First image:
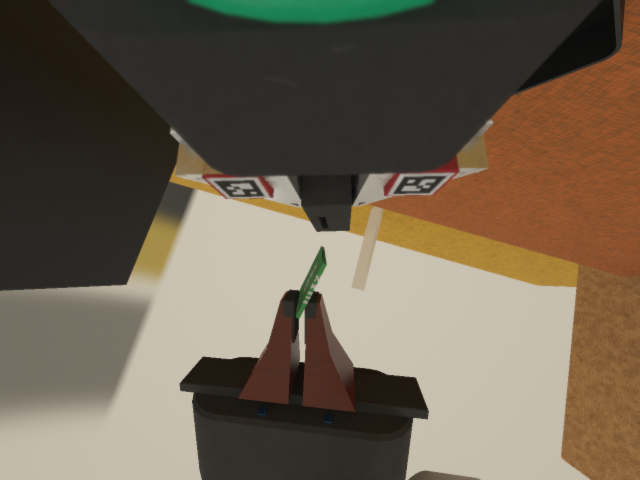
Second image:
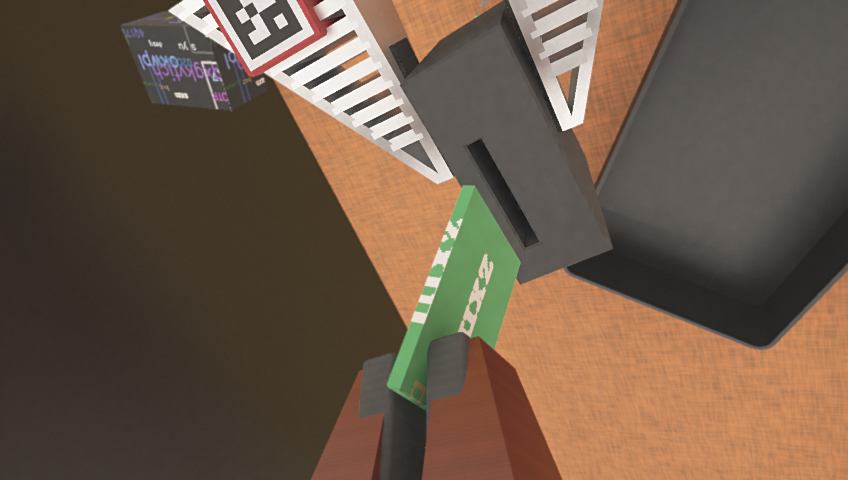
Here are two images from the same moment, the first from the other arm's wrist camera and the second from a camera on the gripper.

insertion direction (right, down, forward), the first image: [-0.01, -0.98, 0.18]
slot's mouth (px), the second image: x=504, y=196
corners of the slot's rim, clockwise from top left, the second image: x=466, y=146, x=481, y=139, x=539, y=242, x=525, y=248
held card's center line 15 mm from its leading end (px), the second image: x=467, y=306
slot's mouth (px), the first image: x=323, y=223
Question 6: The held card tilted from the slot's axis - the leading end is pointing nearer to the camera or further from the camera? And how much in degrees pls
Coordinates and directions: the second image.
nearer, 34°
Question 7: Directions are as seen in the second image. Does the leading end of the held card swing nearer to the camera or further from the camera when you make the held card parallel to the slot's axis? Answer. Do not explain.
further
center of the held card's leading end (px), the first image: x=323, y=254
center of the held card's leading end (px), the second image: x=494, y=226
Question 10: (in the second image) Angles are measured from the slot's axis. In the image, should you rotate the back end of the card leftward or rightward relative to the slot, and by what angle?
Rightward, 12°
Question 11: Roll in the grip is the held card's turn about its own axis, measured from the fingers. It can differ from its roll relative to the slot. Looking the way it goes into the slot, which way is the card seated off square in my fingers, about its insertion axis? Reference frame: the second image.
Clockwise
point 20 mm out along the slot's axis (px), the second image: x=500, y=246
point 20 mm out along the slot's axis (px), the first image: x=324, y=261
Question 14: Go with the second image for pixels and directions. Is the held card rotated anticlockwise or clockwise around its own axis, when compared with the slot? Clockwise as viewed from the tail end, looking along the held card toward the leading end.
clockwise
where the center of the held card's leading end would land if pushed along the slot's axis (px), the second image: x=498, y=187
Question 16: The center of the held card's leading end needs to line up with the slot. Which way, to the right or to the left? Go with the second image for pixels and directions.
right
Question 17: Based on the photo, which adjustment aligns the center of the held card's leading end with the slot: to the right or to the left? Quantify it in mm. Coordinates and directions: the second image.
right, 1.2 mm
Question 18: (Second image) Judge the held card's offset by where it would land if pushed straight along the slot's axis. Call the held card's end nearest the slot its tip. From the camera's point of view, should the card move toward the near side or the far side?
Toward the far side.
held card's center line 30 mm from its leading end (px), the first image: x=300, y=301
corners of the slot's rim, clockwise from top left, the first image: x=318, y=217, x=324, y=217, x=328, y=228, x=323, y=228
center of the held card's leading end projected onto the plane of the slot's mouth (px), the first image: x=323, y=222
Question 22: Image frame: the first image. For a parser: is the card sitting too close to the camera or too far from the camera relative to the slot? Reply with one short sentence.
It is too close to the camera.
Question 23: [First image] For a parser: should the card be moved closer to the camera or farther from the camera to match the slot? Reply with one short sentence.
It should be moved farther from the camera.
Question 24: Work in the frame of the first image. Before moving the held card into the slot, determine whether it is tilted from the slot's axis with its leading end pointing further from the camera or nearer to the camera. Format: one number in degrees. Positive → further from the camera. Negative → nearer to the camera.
-26
